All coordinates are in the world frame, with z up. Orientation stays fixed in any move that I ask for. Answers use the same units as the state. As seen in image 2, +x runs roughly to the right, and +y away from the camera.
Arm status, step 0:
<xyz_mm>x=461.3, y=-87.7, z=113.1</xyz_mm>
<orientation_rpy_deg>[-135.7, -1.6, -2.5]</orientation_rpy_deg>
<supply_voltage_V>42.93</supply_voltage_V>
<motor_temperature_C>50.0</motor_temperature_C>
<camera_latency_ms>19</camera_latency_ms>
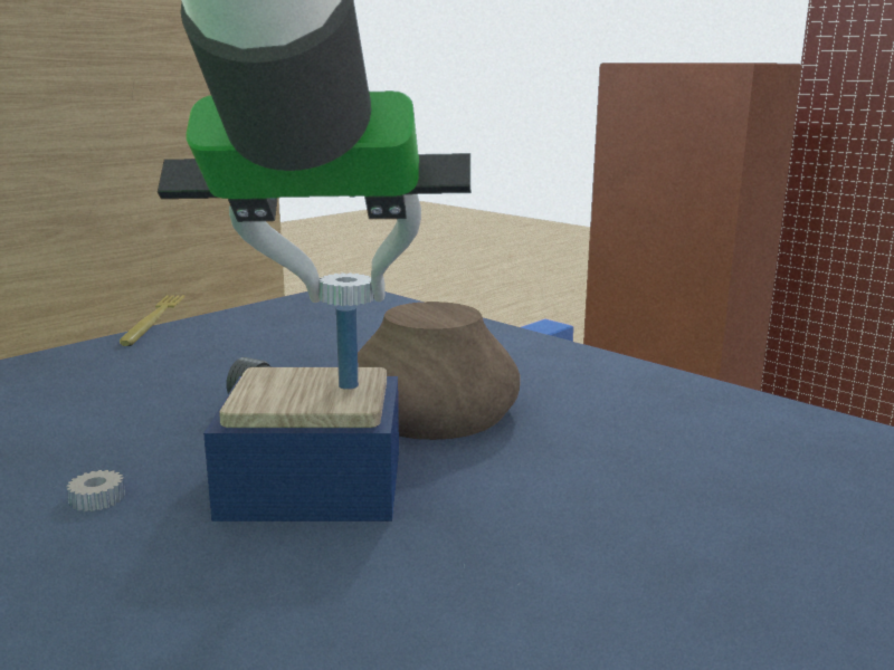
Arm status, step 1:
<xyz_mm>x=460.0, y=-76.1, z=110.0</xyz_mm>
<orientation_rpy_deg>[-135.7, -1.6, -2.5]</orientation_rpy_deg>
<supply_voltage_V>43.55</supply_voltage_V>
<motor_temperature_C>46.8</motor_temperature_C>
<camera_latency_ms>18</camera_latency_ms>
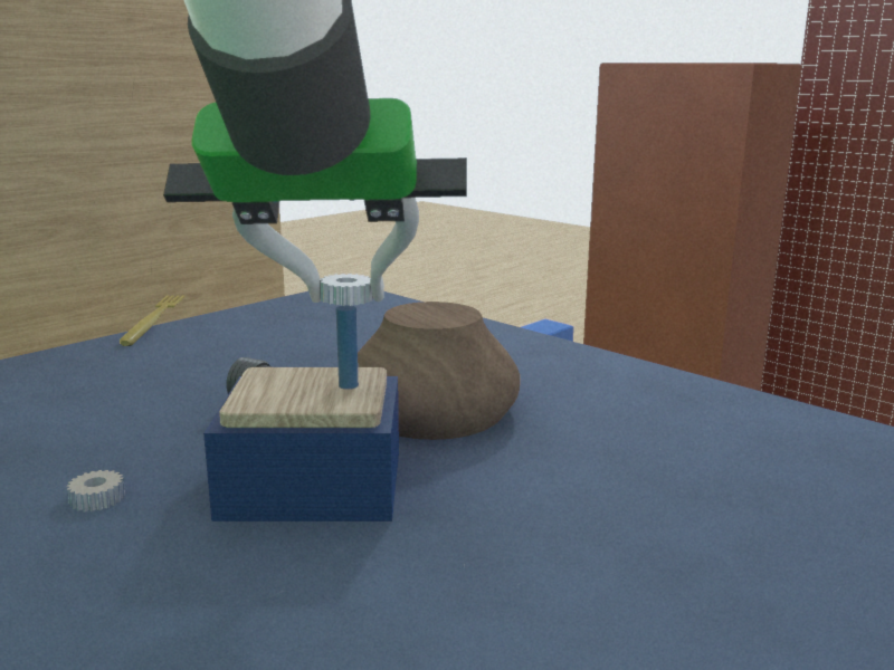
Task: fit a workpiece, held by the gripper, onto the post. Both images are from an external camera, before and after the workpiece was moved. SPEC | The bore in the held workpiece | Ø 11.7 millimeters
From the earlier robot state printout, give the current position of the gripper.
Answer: x=460.0, y=-76.1, z=110.0
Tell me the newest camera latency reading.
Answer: 18 ms
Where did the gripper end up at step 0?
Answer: x=461.3, y=-87.7, z=113.1
